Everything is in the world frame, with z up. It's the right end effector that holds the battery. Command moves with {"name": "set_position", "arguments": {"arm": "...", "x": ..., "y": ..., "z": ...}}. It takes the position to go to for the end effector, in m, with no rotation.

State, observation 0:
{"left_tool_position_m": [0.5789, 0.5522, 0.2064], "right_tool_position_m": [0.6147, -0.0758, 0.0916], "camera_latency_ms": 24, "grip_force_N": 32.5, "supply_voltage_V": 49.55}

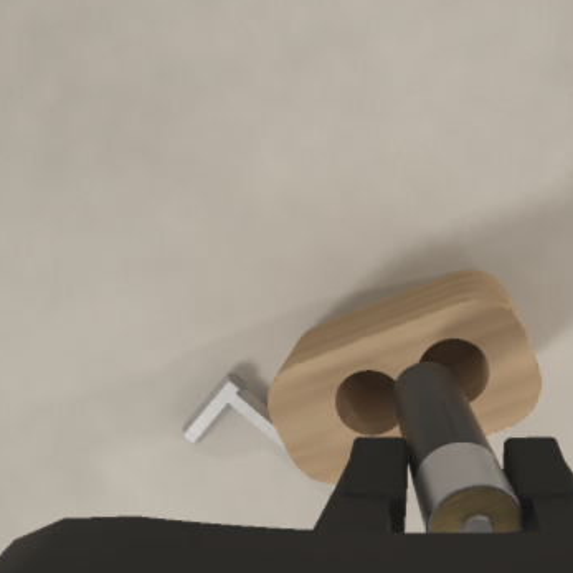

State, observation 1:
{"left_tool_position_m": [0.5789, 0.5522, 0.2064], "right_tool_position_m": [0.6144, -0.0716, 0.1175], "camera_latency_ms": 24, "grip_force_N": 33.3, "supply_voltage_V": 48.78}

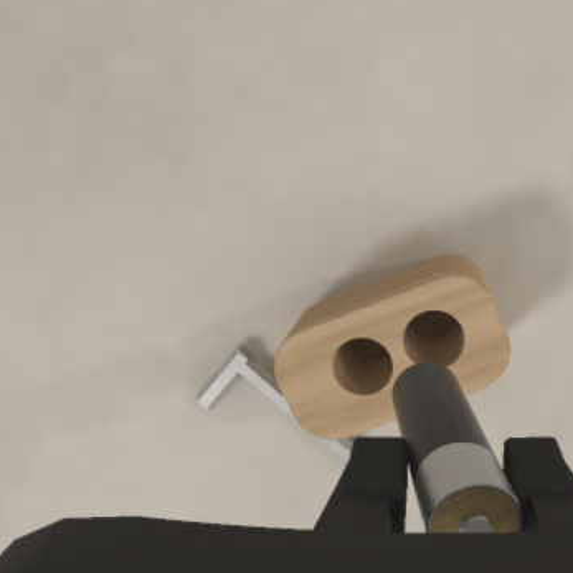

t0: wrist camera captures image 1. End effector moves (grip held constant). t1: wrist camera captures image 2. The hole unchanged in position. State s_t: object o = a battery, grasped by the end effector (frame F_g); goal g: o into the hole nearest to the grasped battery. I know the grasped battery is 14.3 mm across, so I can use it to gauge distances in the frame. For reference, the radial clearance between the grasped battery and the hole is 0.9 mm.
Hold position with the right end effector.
{"name": "set_position", "arguments": {"arm": "right", "x": 0.6144, "y": -0.0716, "z": 0.1175}}
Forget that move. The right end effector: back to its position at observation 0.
{"name": "set_position", "arguments": {"arm": "right", "x": 0.6147, "y": -0.0758, "z": 0.0916}}
